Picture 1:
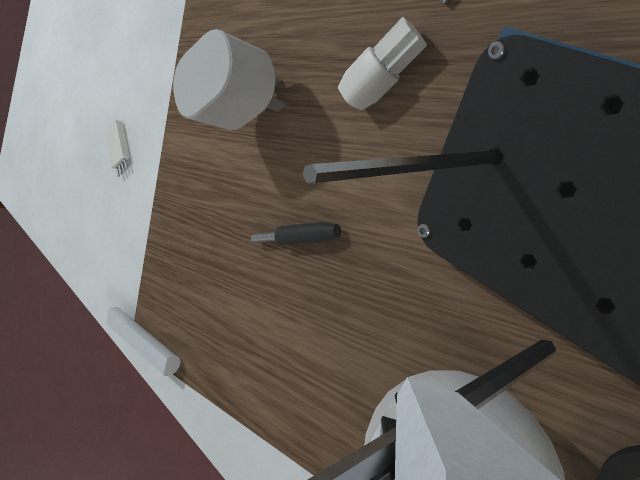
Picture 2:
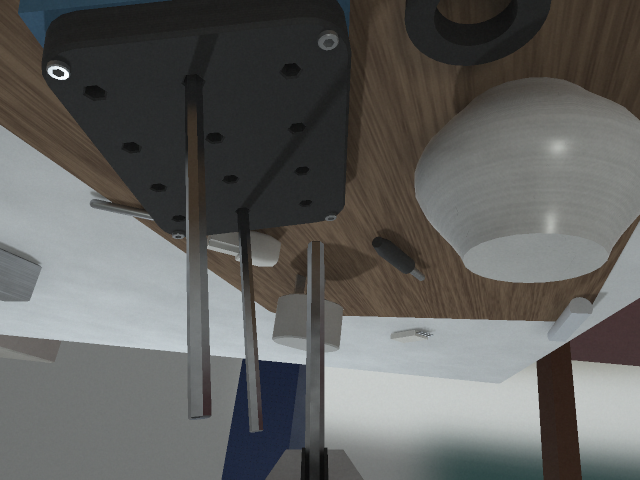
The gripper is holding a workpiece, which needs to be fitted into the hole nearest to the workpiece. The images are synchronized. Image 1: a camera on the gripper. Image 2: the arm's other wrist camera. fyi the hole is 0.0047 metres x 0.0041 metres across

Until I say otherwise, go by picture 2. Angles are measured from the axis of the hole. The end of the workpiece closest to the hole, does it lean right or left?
It leans right.
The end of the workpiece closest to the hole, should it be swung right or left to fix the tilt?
It should be swung left.
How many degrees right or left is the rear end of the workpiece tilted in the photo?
7° left.
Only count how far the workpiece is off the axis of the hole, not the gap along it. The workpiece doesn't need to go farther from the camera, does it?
No, it doesn't.
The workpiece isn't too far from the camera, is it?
Yes, it is.
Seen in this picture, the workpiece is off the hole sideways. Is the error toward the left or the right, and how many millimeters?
Toward the right, 1 mm
